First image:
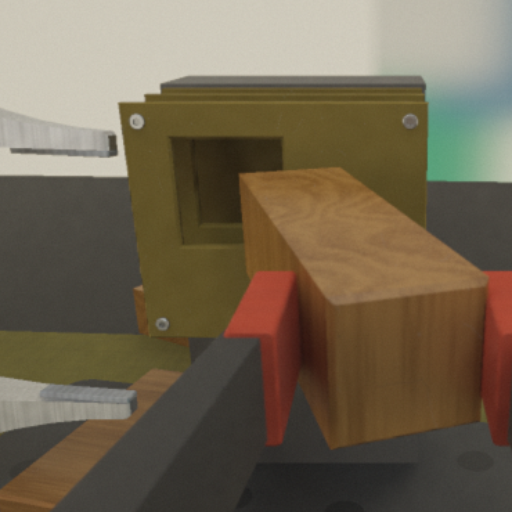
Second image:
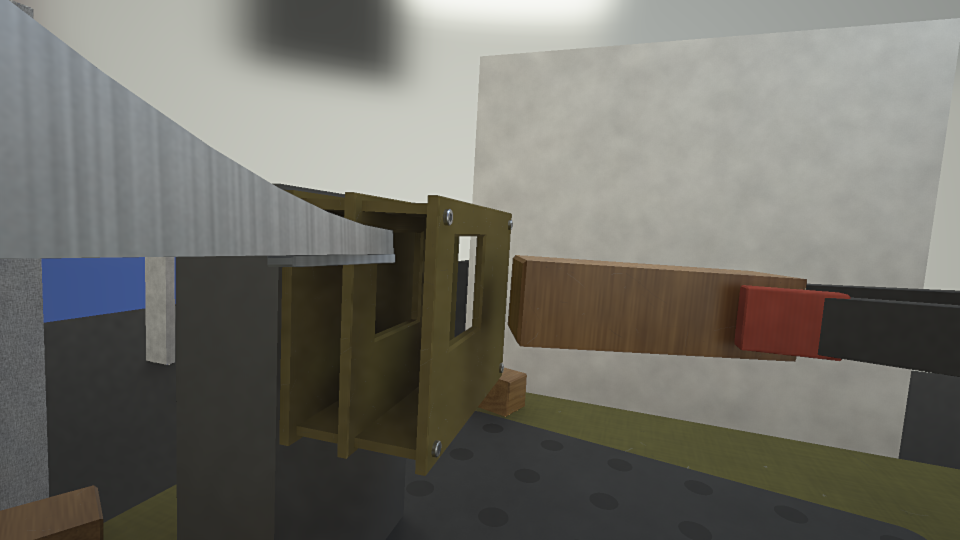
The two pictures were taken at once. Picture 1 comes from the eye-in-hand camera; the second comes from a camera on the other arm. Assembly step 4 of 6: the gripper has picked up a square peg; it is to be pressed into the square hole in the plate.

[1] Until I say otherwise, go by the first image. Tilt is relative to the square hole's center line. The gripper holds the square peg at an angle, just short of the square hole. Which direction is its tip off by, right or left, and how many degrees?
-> Left, 19.0 degrees
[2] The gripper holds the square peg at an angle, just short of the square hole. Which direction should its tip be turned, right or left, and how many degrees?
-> Right, 19.0 degrees
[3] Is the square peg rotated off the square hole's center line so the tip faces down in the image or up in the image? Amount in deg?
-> 0.8 deg up
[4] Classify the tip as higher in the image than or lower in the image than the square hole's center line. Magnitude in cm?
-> 0.48 cm lower
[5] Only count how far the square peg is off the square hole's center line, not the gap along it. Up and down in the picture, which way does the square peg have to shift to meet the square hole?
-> Up
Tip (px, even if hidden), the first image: [291, 218]
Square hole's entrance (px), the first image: [229, 194]
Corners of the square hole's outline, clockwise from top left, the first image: [169, 139], [281, 139], [286, 246], [181, 246]
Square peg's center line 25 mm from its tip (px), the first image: [311, 242]
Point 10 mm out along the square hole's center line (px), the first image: [223, 201]
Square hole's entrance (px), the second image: [469, 287]
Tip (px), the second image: [514, 296]
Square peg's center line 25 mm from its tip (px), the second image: [580, 300]
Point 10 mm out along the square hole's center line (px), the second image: [498, 290]
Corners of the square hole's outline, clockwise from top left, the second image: [455, 236], [485, 236], [480, 327], [449, 349]
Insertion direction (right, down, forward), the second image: [-0.96, -0.08, 0.27]
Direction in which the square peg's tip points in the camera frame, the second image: [-1.00, -0.07, -0.06]
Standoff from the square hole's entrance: 1.16 cm
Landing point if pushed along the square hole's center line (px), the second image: [484, 293]
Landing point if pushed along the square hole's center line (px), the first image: [296, 209]
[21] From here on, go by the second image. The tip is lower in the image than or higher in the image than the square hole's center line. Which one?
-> Lower
